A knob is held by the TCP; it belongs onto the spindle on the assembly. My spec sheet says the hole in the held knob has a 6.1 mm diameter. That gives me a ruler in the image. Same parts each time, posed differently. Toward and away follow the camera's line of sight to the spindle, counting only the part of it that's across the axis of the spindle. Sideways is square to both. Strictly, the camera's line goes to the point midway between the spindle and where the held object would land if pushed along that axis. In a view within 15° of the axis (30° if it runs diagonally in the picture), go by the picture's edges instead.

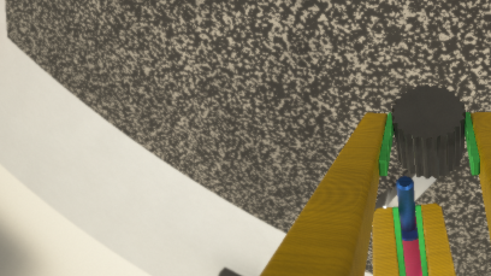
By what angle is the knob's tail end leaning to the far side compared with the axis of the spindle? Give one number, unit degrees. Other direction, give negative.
-1
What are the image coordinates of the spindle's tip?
(404, 181)
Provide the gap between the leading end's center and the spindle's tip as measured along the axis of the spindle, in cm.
1.08 cm

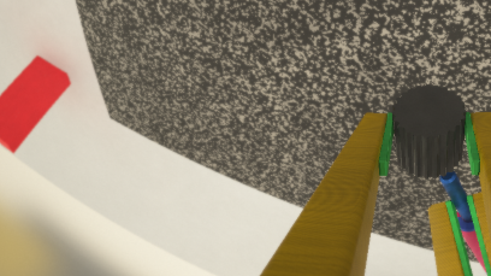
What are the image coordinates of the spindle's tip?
(447, 175)
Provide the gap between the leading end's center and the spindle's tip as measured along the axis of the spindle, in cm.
1.41 cm

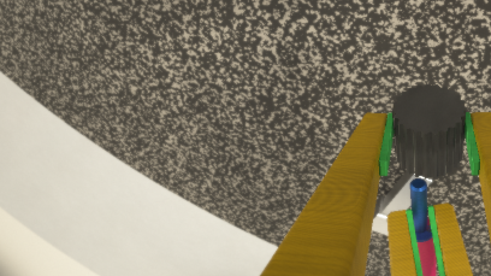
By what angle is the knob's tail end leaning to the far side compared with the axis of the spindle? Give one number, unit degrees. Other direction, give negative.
3
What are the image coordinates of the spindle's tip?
(418, 183)
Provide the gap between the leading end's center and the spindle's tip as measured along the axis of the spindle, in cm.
1.56 cm

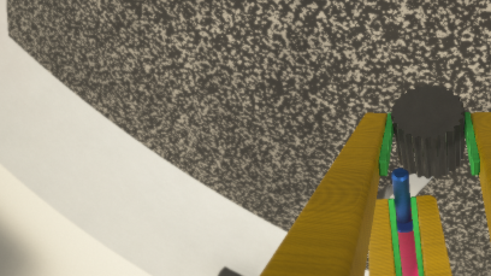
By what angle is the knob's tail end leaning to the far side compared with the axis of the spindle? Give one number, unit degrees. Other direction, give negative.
-1
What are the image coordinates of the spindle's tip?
(400, 173)
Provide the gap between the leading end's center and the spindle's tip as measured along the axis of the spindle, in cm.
1.13 cm

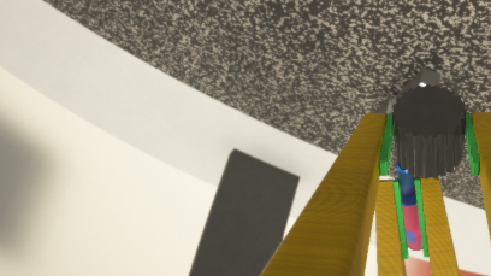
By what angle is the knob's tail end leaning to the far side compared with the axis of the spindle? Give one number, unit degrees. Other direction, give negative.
16
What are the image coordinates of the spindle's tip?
(404, 164)
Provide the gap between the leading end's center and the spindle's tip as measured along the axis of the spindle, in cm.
1.25 cm
